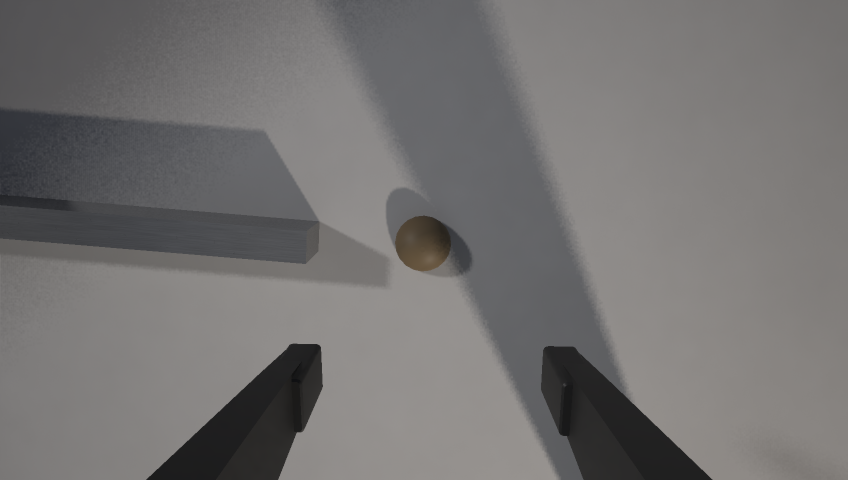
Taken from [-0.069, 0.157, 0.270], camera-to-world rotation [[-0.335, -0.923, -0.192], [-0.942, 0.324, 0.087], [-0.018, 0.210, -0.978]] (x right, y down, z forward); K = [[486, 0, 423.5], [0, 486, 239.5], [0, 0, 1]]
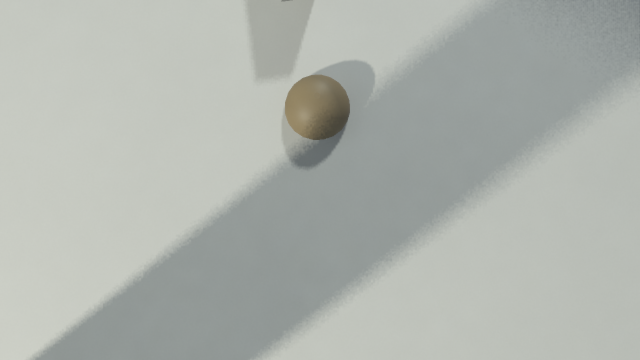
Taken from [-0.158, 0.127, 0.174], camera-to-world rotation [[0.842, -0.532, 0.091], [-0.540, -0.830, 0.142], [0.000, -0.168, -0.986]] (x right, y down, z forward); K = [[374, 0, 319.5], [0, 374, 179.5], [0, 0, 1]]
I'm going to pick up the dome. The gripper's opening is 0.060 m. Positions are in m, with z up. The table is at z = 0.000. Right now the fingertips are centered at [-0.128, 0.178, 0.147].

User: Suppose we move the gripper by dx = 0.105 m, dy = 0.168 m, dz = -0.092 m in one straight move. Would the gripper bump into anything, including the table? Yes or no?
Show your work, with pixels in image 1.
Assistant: Path of the gripper's tip: [431, 368] to [0, 180]
Height above the table: 0.147 m to 0.055 m
Nothing is in the way.
Answer: No
